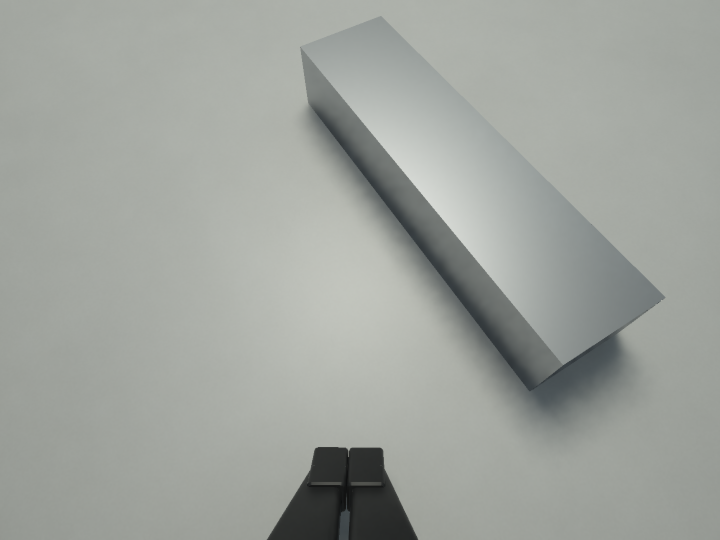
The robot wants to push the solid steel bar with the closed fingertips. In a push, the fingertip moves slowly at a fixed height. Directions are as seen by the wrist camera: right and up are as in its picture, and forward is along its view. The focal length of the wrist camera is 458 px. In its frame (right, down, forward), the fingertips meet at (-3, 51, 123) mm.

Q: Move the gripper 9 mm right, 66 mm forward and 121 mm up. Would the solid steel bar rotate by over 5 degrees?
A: Yes

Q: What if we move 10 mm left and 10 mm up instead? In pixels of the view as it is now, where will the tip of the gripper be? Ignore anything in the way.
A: (310, 423)
